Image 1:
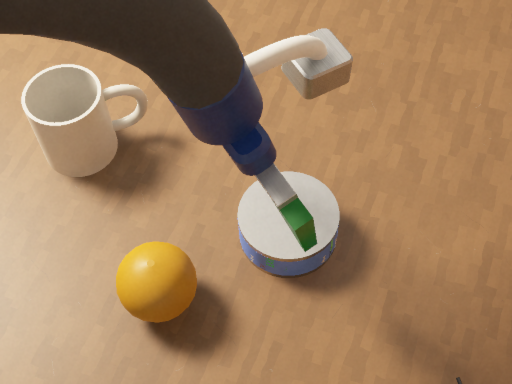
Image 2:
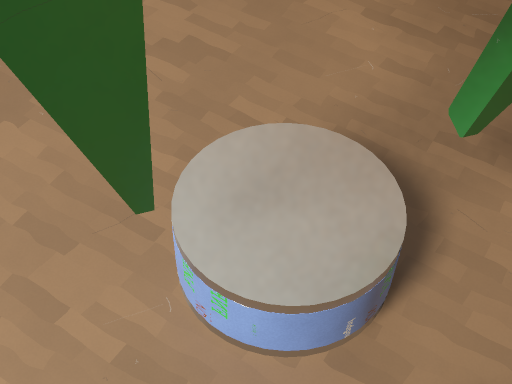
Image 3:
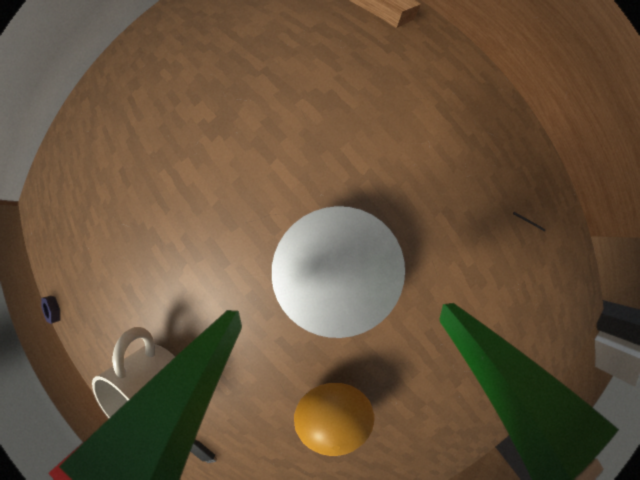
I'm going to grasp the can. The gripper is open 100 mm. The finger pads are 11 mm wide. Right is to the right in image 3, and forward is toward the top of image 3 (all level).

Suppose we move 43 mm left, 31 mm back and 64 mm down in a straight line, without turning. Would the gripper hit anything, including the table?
Yes.
